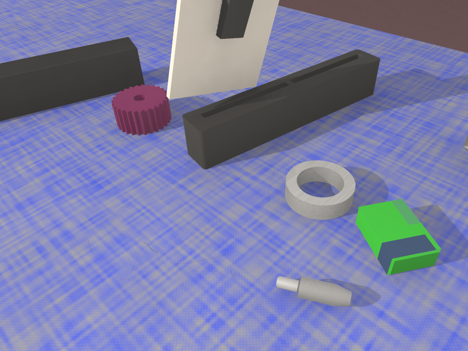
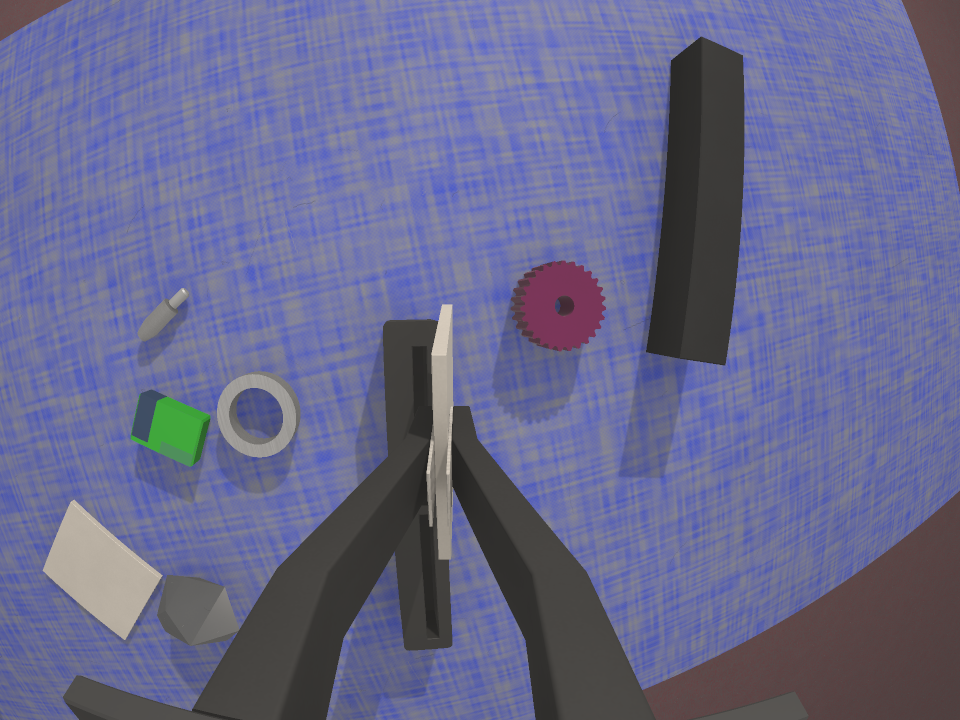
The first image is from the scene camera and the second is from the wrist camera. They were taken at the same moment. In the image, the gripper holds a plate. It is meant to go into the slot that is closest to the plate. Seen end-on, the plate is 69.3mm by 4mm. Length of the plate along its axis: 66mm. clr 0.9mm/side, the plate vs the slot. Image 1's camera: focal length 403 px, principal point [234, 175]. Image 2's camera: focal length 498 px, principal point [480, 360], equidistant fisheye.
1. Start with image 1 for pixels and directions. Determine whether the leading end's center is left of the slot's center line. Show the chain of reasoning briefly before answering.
Leading end at [214, 91], slot at [247, 98]
Gap along the axis ≈ 7.4 mm
Pushed straight in, it lands at [215, 101]
Its miss has a component of 32.1 px left
Scale that way ≈ 1.46 px/mm
Offset = 32.1 / 1.46 = 22.0 mm
So: Yes
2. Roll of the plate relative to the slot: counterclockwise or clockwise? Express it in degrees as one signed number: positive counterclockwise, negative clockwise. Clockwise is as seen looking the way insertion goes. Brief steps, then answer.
Across its leading end, its midline runs from [167, 98] to [254, 85]
Matched to the slot, that would run from [167, 98] to [254, 85]
So it's rolled about 0°
So: 0
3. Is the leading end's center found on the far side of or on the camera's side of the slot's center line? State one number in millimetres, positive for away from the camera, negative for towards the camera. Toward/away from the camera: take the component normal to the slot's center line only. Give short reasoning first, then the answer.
Image 1: leading end at [214, 91], slot at [247, 98]
Image 2: leading end at [448, 387], slot at [421, 429]
Let g be the gap along the axis, d the offset away from image 1's camera, and s the offset to the right in image 1
s ≈ -22.0 mm
In image 1 it looks 5.6 mm out along the axis: 0.87 g + 0.49 d + 0.02 s = 5.6
In image 2 it looks 14.4 mm across the axis (right is positive): 0.73 d - 0.68 s = 14.4
Solving: g = 7.4 mm, d = -0.8 mm
So: -0.8
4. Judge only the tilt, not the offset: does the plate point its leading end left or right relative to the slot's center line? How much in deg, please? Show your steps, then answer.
Leading end at [214, 91]
30 mm back along its center line: [222, 49]
If it were straight, that would be at [210, 48]
The difference has a component of 11.8 px right
At about 1.6 px/mm, that's 11.8 / 1.6 = 7.4 mm
Its back end leans asin(7.4 / 30) = 14° that way, so its leading end points left
So: 14 deg left
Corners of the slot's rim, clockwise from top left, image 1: [200, 113], [284, 81], [289, 84], [204, 117]
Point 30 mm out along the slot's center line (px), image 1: [245, 56]
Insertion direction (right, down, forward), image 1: [0.04, 0.76, 0.64]
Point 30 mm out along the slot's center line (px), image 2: [426, 448]
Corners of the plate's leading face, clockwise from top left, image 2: [442, 304], [452, 304], [454, 461], [444, 461]
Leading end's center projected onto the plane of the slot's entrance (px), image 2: [446, 384]
